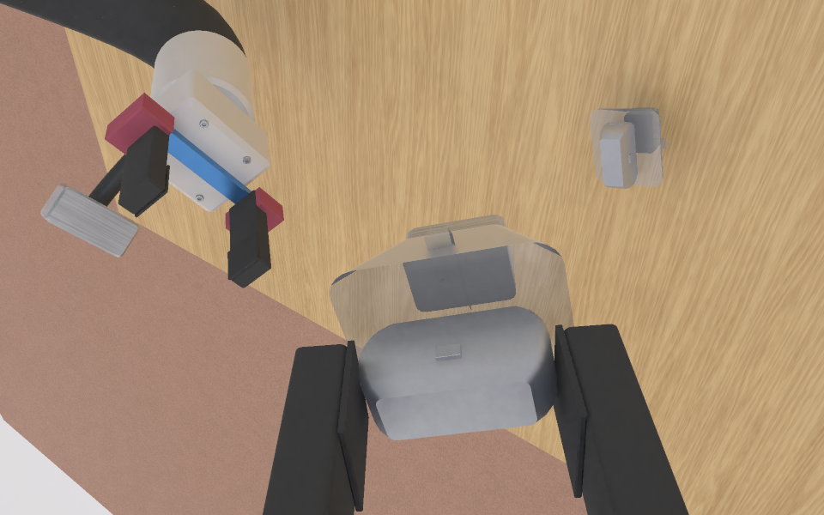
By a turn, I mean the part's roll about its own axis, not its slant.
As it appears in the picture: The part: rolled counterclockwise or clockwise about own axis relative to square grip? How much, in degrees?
Counterclockwise, 8°
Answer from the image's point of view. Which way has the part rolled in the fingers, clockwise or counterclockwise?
Counterclockwise
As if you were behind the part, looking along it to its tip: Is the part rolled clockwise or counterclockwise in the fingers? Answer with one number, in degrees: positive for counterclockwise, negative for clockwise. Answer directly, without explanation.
8
